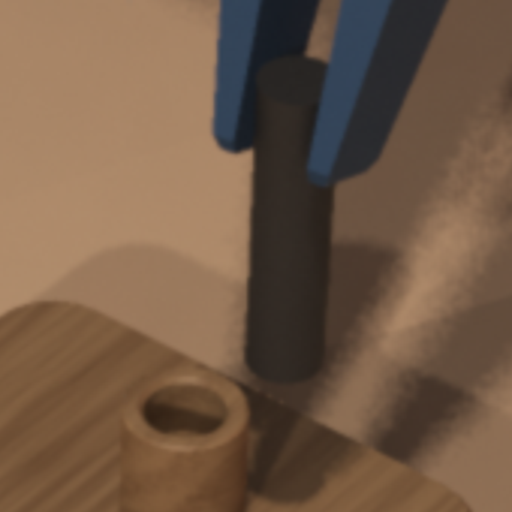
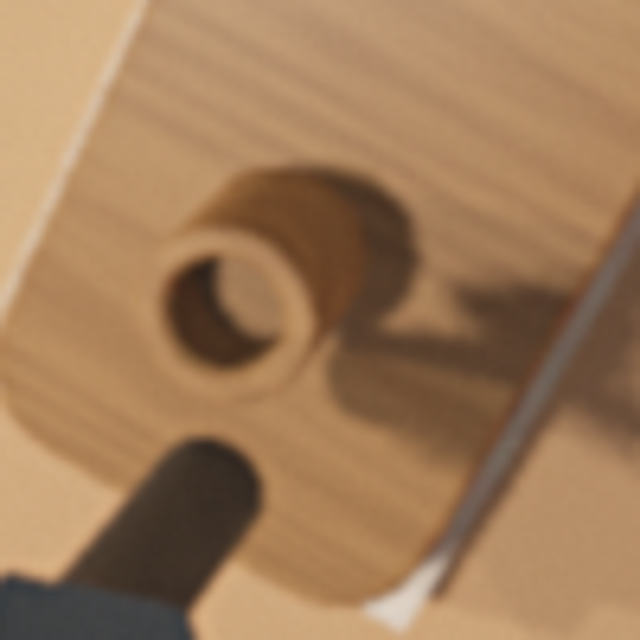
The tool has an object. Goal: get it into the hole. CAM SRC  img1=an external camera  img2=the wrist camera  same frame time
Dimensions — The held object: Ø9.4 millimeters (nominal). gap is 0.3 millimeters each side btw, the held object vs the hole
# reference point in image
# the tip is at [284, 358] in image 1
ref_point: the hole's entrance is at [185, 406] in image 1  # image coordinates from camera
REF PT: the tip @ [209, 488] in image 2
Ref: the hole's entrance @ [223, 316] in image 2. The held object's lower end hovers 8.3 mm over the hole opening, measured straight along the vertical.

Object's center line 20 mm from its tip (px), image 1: [291, 222]
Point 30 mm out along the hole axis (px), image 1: [190, 202]
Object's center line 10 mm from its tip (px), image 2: [166, 544]
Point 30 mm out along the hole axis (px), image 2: [87, 471]
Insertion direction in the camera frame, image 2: [0.37, -0.20, 0.91]
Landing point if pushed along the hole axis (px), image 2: [241, 446]
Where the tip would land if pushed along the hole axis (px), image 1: [281, 412]
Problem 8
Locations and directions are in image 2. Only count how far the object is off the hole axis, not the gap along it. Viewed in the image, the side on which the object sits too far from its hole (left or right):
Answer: Right
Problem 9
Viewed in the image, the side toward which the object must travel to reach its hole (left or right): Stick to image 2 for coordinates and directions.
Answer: Left
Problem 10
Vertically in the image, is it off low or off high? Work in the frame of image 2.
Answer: Low
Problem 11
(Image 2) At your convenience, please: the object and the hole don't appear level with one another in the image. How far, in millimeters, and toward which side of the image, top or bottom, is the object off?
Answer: Toward the bottom, 11.2 mm
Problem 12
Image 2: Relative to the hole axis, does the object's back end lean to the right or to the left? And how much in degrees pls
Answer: 1 degree left
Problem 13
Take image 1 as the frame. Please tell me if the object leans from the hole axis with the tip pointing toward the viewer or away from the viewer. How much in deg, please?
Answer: 1 degree away
